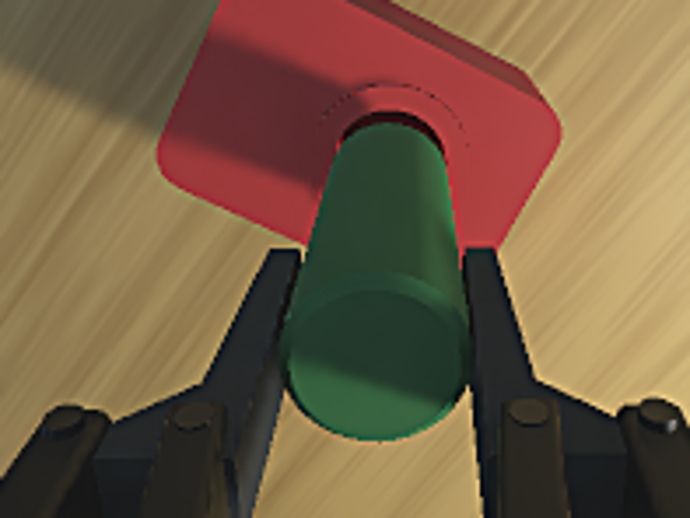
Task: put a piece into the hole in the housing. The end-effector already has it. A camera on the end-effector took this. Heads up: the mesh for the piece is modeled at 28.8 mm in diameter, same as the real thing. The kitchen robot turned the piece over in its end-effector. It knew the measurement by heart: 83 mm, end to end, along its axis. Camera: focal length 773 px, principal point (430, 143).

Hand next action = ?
It's lined up and straight, so slide it straight in.
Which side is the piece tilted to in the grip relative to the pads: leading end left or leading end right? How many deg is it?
Left, 1°
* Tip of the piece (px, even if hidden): (389, 177)
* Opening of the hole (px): (389, 164)
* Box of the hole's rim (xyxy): [333, 109, 445, 216]
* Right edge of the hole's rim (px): (445, 168)
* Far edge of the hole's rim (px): (386, 216)
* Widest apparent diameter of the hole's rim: 112 px
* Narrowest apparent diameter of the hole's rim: 106 px
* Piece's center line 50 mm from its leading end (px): (382, 266)
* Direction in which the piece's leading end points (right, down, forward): [-0.03, -0.29, 0.96]
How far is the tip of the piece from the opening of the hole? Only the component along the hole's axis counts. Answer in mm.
Can't tell exactly from this far: roughly 0 to 20 mm. A closer look would help.
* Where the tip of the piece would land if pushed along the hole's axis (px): (389, 163)
